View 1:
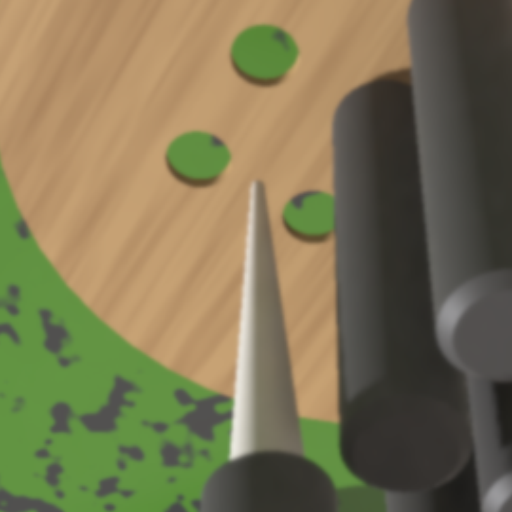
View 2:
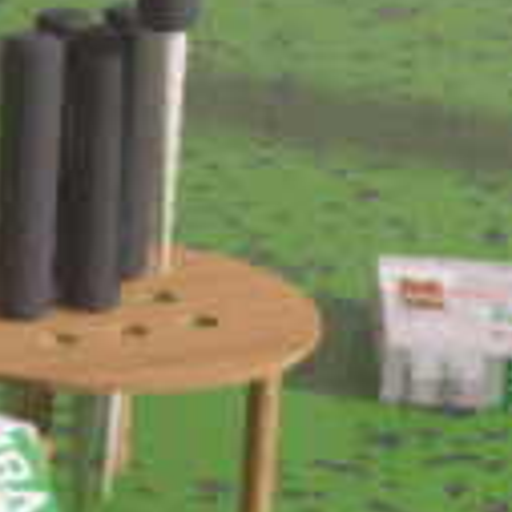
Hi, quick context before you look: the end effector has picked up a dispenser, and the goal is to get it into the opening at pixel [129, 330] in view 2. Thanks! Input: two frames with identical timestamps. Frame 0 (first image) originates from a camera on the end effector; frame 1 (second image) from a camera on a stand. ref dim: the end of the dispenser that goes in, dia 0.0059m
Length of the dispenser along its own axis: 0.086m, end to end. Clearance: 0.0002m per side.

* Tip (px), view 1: (258, 185)
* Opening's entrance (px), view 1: (264, 56)
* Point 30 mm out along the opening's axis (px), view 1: (256, 249)
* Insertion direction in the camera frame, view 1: [-0.03, -0.69, 0.73]
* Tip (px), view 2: (162, 271)
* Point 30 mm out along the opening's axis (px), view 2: (140, 149)
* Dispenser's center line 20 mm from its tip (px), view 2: (165, 150)
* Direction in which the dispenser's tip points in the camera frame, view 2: [0.01, 0.97, 0.26]
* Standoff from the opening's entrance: 7.8 mm
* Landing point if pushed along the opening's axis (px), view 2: (159, 317)
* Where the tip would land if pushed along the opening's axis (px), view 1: (260, 139)

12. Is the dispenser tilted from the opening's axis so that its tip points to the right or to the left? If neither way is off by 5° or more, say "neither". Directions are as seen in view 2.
neither

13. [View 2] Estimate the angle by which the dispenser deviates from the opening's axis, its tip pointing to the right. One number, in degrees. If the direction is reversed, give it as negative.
2

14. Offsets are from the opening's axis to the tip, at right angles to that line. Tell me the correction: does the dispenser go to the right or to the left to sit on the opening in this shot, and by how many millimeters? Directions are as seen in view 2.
To the left, 4.6 millimeters

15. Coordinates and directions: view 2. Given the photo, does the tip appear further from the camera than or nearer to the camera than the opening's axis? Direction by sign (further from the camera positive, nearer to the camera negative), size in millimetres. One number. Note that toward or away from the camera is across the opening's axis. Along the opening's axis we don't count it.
7.6

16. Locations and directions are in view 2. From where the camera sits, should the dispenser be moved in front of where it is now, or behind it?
in front

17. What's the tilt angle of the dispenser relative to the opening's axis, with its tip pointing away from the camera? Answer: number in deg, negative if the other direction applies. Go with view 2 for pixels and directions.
-1

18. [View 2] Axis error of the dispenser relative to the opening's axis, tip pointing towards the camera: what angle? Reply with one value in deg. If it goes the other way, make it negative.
1
